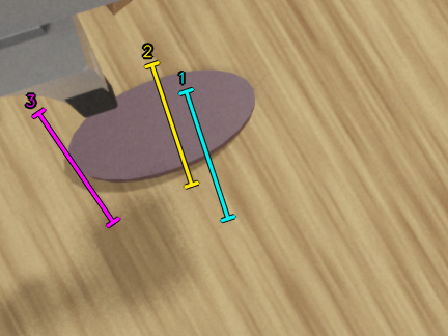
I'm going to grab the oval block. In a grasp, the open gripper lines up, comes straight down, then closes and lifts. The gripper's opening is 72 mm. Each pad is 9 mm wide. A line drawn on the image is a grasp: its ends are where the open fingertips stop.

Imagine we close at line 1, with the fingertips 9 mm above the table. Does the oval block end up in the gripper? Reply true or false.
false
